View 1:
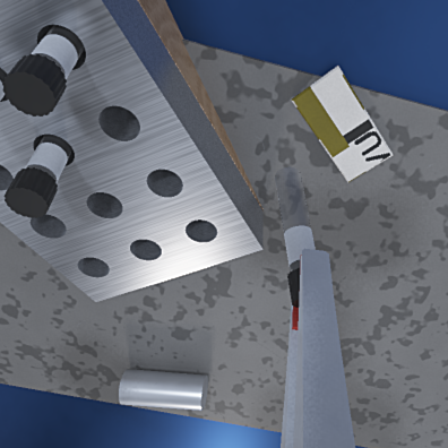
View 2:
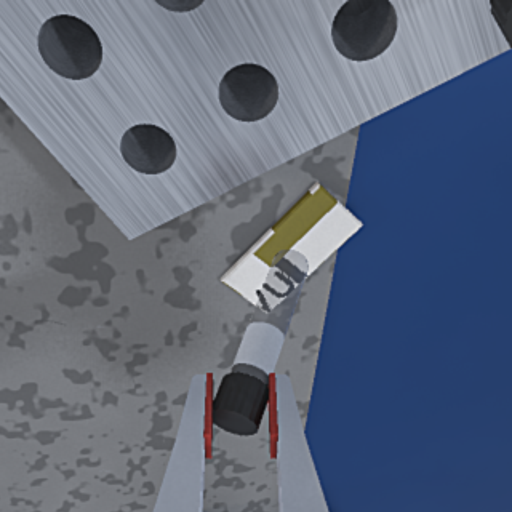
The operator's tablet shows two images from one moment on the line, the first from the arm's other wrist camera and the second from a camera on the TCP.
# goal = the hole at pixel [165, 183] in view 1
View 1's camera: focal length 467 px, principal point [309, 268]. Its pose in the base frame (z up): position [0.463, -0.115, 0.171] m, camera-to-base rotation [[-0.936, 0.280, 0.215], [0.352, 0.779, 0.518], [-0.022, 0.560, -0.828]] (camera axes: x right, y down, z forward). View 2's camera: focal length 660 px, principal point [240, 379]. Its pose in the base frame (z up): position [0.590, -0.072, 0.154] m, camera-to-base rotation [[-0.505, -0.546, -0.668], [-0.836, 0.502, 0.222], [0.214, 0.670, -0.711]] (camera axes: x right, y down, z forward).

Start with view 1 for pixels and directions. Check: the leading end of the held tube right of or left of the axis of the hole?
Right
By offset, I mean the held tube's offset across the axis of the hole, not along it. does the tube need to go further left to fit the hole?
yes
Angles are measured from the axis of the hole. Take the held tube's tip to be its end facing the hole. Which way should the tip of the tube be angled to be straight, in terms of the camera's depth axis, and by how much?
Away from the camera, 18°
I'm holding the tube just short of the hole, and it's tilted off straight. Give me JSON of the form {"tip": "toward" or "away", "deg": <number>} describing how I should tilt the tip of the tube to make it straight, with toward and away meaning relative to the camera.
{"tip": "away", "deg": 18}
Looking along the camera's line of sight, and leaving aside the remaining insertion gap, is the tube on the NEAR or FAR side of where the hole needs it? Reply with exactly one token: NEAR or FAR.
NEAR
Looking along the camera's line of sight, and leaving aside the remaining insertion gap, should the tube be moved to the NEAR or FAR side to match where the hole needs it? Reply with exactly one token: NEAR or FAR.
FAR
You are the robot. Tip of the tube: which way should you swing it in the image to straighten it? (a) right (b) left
a
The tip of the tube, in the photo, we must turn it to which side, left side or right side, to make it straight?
right
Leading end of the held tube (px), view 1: [287, 174]
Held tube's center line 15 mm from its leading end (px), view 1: [294, 213]
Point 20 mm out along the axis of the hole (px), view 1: [155, 223]
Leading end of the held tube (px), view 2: [292, 260]
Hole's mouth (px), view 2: [248, 93]
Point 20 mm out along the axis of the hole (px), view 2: [249, 150]
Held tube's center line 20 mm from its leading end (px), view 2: [268, 326]
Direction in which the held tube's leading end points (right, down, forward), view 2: [0.31, -0.83, 0.47]
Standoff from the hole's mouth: 2 mm
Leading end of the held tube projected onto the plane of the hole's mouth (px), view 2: [291, 254]
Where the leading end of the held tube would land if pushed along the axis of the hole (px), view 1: [287, 169]
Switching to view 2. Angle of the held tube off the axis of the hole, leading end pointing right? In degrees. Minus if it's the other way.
19
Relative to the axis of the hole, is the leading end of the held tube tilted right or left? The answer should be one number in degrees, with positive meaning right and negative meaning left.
19
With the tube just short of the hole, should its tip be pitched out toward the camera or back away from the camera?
Back away from the camera
